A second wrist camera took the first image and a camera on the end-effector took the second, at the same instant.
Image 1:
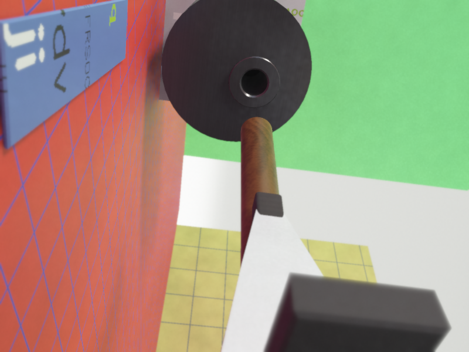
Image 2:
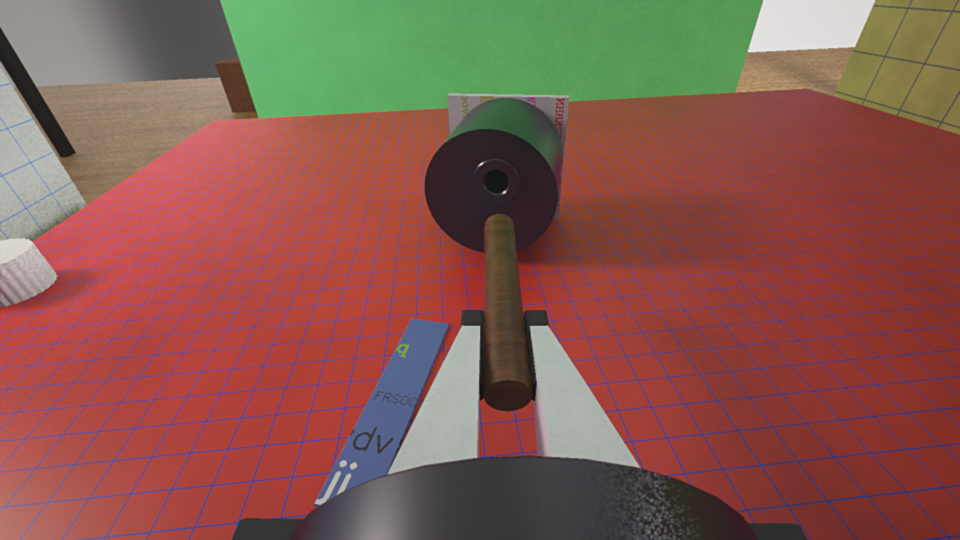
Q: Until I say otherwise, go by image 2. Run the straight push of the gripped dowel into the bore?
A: No. Swing the gripped dowel's back end 10° left and 3° away from the camera, pivoting on its leading end. Shift the gripped dowel 8 mm left and 3 mm away from the camera. Then guide it straight in.

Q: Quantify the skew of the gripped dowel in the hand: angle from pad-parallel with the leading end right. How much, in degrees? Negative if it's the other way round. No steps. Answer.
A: 0
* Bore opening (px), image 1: (254, 83)
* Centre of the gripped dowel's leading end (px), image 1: (256, 131)
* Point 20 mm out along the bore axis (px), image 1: (256, 94)
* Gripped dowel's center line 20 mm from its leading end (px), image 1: (257, 159)
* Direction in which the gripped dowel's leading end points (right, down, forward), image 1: [0.01, -0.58, 0.81]
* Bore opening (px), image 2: (496, 182)
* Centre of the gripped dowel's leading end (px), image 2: (499, 226)
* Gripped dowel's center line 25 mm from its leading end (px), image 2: (501, 260)
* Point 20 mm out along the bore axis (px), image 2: (489, 200)
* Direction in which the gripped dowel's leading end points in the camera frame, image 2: [0.01, -0.58, 0.81]
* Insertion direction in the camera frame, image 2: [0.20, -0.57, 0.80]
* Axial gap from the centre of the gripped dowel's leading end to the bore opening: 43 mm
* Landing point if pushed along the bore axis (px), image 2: (513, 184)
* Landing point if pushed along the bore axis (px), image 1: (251, 100)
